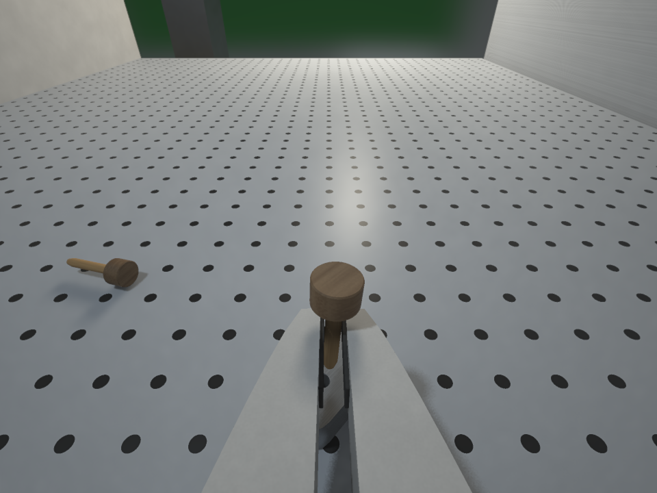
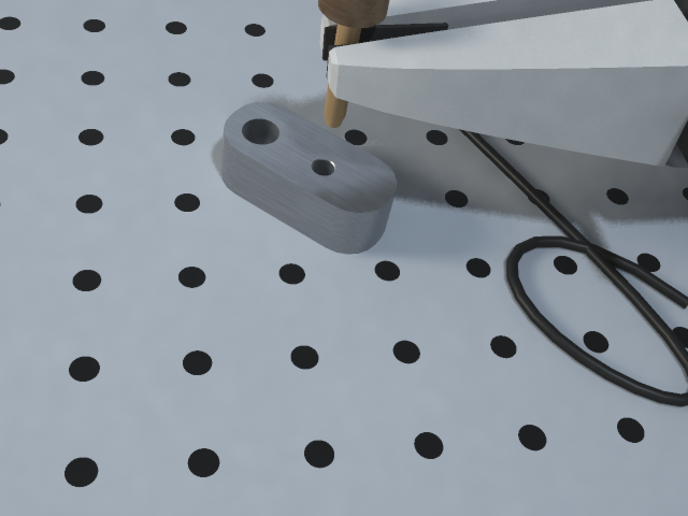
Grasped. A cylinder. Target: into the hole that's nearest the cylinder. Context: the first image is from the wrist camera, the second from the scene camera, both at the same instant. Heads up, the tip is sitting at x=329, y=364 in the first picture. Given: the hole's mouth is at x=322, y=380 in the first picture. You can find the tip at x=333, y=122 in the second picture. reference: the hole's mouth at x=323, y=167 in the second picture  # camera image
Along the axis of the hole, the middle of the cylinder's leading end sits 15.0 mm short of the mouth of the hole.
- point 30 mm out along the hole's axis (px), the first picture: x=321, y=339
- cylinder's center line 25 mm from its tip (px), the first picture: x=333, y=326
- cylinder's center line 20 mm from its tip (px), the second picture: x=342, y=67
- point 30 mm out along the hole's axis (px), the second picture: x=337, y=91
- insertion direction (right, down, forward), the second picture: [-0.15, 0.63, 0.76]
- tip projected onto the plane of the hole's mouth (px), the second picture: x=326, y=159
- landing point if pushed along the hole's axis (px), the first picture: x=329, y=383
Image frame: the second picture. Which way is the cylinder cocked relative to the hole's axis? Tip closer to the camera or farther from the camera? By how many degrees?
2.8 degrees closer
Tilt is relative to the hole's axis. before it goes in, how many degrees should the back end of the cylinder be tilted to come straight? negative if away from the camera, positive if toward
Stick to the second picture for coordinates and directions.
+2.8°
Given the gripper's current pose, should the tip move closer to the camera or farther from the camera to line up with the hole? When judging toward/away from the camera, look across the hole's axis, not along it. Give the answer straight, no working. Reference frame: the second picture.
closer
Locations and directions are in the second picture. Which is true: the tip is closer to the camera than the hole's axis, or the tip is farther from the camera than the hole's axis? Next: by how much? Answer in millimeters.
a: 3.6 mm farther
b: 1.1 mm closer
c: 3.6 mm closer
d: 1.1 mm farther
a
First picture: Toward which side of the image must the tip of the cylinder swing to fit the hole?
Right
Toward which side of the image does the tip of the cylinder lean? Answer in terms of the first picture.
Left
